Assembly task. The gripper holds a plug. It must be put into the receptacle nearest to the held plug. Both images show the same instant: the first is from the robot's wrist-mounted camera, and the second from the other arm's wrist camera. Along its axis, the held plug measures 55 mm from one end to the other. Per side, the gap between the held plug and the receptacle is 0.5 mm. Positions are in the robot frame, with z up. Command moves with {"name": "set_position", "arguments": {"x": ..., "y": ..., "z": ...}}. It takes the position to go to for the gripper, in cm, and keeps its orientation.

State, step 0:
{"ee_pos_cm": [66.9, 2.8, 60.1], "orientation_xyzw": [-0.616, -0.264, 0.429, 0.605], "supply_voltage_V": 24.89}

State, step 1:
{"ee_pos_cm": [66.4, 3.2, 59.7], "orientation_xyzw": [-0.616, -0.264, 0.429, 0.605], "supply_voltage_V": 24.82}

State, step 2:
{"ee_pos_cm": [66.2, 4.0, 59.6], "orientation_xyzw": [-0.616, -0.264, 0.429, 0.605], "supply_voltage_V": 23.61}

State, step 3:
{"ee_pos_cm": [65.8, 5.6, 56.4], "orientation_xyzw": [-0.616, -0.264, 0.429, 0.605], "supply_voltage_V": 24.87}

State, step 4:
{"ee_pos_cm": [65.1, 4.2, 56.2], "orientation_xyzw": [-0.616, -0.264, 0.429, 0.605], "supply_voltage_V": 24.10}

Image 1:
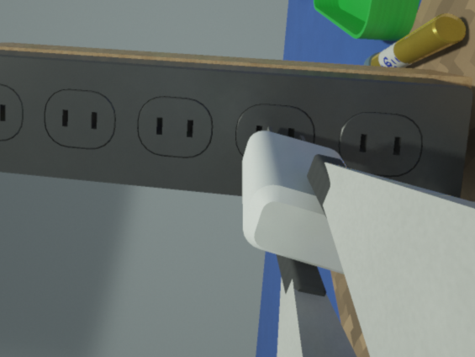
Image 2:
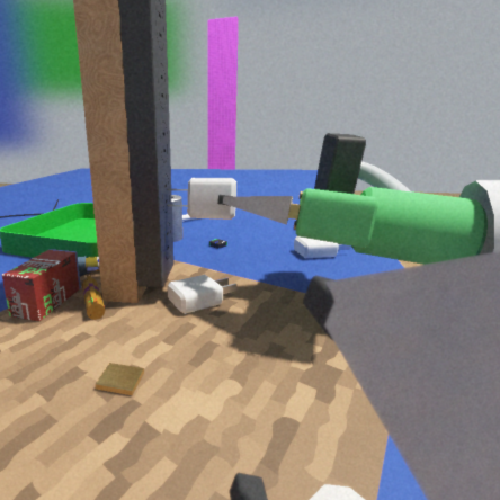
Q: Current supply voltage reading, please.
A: 24.10 V

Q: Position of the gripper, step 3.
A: [65.8, 5.6, 56.4]

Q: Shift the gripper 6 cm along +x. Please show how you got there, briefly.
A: Now at [65.1, 4.2, 56.2]
Move by [6.0, 0.0, 0.0]
x: 65.1 + 6.0 = 71.1
y: 4.2 + 0.0 = 4.2
z: 56.2 + 0.0 = 56.2
Answer: {"name": "set_position", "arguments": {"x": 71.1, "y": 4.2, "z": 56.2}}
